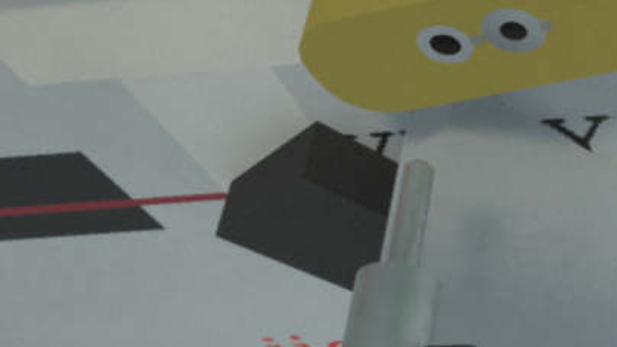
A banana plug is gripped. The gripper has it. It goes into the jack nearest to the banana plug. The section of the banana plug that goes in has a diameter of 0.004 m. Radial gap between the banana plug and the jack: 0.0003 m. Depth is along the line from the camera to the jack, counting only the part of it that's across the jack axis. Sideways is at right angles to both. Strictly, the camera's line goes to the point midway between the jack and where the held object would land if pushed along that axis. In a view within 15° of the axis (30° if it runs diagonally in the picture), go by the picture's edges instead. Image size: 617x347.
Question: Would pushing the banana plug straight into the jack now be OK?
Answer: Not yet. Shift the banana plug 1.2 mm away from the viewer. Then push it straight in.
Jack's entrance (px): (445,44)
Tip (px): (420,166)
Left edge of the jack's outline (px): (429,41)
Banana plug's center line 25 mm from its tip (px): (390,331)
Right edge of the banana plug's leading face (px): (430,167)
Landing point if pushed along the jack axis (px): (443,38)
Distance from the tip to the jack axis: 1.3 mm
